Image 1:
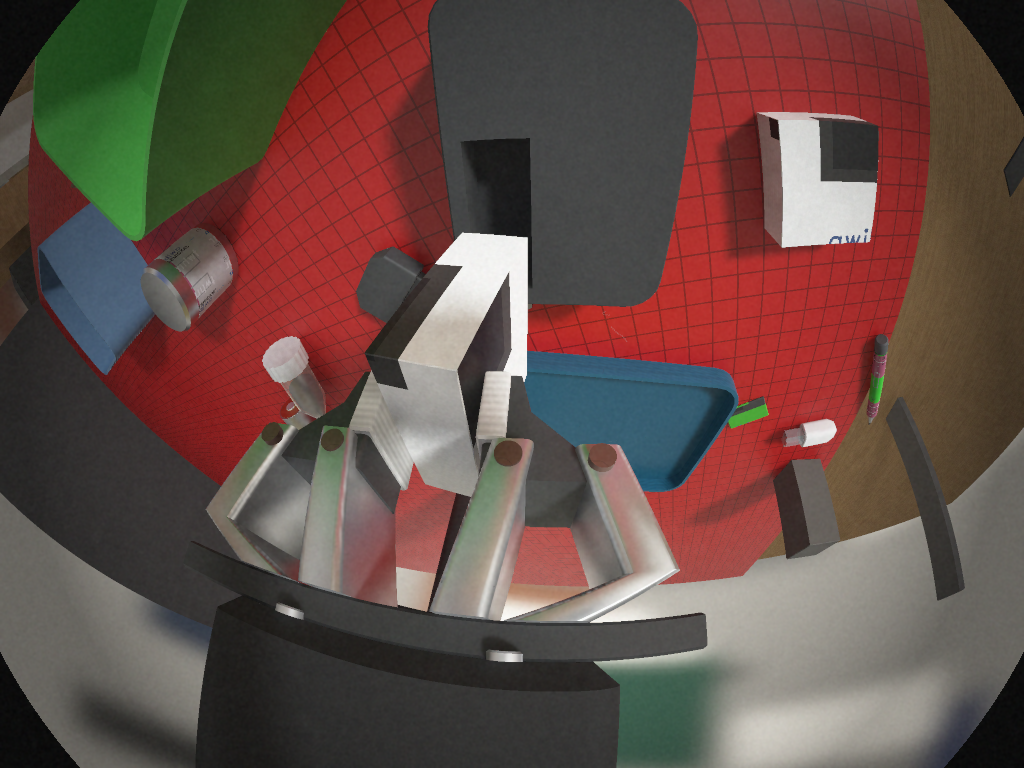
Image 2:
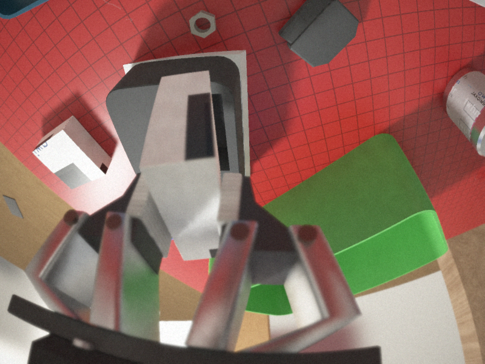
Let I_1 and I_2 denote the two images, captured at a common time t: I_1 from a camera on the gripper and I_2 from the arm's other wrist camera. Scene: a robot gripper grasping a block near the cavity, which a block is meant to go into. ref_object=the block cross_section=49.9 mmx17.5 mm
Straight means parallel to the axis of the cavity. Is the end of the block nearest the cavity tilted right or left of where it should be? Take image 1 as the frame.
right
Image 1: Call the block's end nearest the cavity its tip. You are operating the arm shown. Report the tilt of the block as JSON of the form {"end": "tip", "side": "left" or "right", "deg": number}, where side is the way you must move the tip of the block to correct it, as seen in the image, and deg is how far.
{"end": "tip", "side": "left", "deg": 11}
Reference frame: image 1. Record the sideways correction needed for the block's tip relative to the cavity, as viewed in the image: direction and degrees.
Left, 11°
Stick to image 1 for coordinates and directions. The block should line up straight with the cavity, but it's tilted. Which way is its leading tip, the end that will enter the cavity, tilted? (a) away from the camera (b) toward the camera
b
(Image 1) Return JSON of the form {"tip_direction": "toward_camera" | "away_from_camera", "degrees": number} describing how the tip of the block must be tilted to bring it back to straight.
{"tip_direction": "away_from_camera", "degrees": 2}
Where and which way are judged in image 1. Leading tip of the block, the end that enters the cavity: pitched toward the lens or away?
Toward the lens
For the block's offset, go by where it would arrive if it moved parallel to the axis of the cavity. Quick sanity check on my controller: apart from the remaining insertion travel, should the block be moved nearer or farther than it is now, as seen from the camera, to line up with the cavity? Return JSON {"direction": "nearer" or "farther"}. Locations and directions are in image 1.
{"direction": "nearer"}
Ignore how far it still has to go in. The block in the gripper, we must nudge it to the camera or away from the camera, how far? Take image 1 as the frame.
To the camera, 20 mm.
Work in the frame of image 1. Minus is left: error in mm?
5 mm
